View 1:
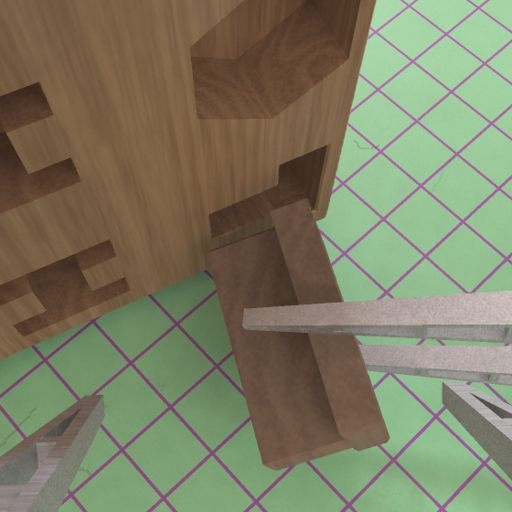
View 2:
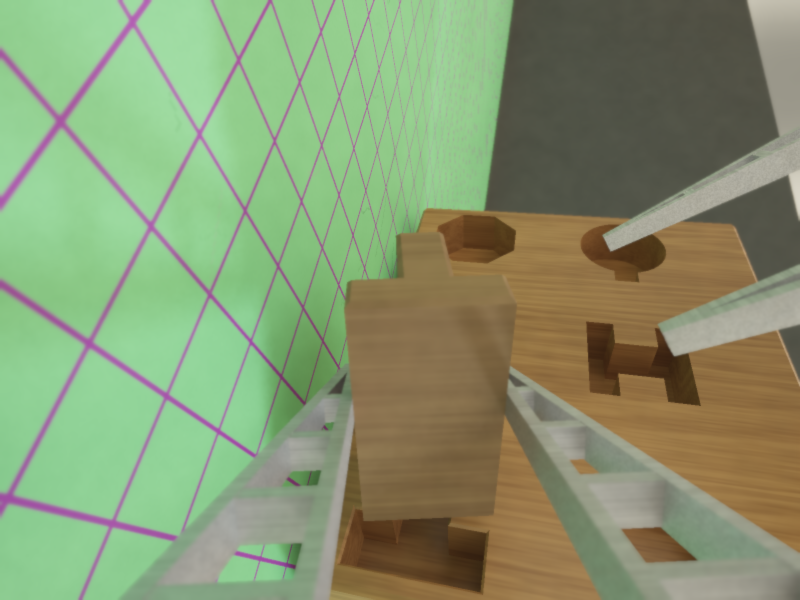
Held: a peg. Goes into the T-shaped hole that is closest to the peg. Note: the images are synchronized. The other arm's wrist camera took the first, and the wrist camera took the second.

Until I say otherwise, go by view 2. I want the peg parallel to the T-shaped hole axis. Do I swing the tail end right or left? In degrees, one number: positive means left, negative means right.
4

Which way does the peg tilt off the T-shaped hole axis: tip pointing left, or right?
Left

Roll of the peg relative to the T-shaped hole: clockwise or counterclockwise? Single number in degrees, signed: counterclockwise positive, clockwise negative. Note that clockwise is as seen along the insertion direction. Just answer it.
15

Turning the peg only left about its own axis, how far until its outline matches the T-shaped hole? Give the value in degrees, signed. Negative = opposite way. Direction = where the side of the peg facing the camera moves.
15

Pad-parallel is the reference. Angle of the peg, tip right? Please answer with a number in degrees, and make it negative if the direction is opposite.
0

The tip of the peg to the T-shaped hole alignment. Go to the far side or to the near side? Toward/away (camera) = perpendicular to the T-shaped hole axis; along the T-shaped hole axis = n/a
Near side

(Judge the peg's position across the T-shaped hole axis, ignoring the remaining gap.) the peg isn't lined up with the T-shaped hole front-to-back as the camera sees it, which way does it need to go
forward, toward the camera

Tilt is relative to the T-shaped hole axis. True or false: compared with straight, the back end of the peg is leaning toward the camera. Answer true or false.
false

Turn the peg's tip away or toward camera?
away

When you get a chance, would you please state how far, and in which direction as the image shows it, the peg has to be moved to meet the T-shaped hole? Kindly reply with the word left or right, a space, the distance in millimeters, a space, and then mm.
left 1.8 mm

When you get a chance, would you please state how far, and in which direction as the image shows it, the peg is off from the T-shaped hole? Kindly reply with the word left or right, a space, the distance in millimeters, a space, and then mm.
right 1.8 mm

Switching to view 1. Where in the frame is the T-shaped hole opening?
[267, 204]

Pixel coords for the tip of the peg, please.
[262, 238]

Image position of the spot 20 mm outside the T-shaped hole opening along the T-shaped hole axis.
[296, 255]

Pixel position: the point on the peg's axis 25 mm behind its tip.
[284, 311]

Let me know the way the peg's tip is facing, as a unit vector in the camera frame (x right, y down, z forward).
[-0.25, -0.90, 0.36]

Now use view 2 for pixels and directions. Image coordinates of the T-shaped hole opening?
[421, 507]

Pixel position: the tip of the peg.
[423, 469]

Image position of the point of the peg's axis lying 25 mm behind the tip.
[424, 405]

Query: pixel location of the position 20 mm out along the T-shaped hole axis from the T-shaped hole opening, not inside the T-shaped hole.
[417, 472]

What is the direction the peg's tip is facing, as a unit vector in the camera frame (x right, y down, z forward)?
[0.02, 0.85, 0.52]

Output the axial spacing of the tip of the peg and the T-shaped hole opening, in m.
0.0102

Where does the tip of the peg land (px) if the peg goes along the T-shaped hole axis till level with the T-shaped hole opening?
[425, 486]

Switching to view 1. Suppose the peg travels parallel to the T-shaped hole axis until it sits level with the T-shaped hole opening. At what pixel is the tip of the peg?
[248, 212]
